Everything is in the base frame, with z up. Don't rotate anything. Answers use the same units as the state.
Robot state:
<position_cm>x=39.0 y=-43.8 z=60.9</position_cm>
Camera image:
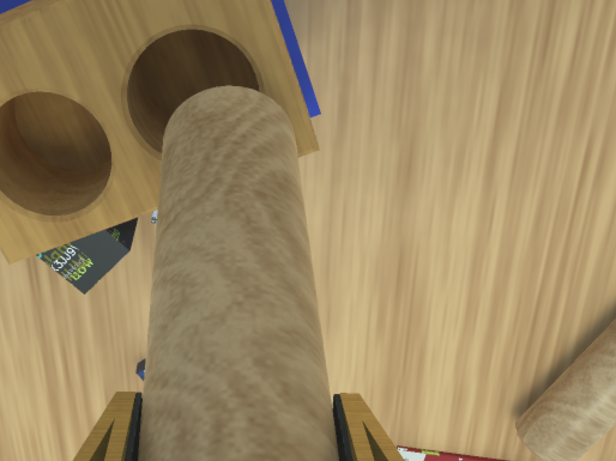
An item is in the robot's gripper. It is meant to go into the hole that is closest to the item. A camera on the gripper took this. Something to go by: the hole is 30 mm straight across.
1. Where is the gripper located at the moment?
x=39.0 y=-43.8 z=60.9
